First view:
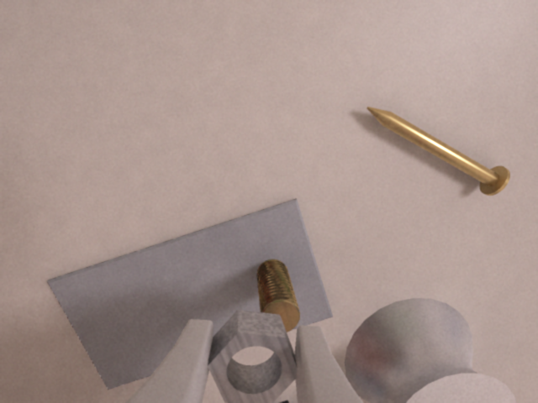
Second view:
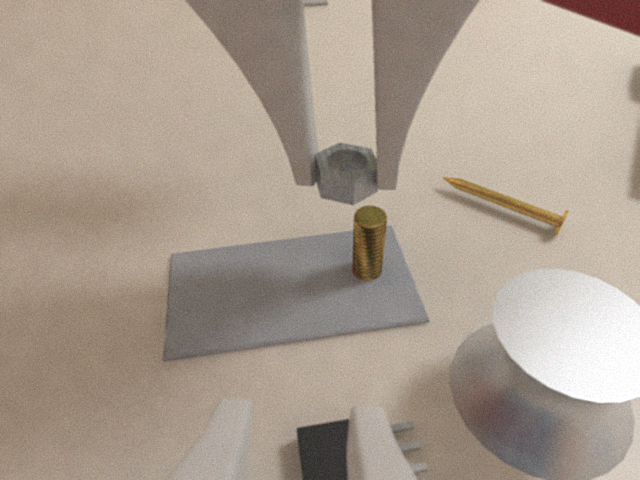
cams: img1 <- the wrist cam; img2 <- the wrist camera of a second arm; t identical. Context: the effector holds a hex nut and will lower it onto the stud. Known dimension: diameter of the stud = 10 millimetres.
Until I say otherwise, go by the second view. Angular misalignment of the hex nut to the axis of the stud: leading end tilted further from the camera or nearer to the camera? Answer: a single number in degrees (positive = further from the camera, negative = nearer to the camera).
-2
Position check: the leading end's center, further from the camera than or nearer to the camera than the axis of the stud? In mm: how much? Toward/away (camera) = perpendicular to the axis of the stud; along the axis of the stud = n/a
1 mm further
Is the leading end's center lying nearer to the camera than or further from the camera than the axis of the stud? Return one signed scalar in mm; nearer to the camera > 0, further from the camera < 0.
-1
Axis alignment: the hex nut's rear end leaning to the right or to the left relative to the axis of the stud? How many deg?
1° right
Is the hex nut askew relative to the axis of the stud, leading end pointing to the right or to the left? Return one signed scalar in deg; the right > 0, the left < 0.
-1
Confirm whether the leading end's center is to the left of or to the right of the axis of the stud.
left
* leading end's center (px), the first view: (252, 343)
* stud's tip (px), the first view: (280, 317)
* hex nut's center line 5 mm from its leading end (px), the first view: (253, 358)
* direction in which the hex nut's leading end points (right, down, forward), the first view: [-0.10, -0.24, 0.96]
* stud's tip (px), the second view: (370, 215)
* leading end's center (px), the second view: (345, 185)
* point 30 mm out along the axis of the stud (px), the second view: (376, 125)
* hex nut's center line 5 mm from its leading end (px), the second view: (346, 171)
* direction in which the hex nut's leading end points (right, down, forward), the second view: [0.00, 0.74, 0.68]
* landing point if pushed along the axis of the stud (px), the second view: (345, 212)
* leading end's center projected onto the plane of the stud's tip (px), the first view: (250, 317)
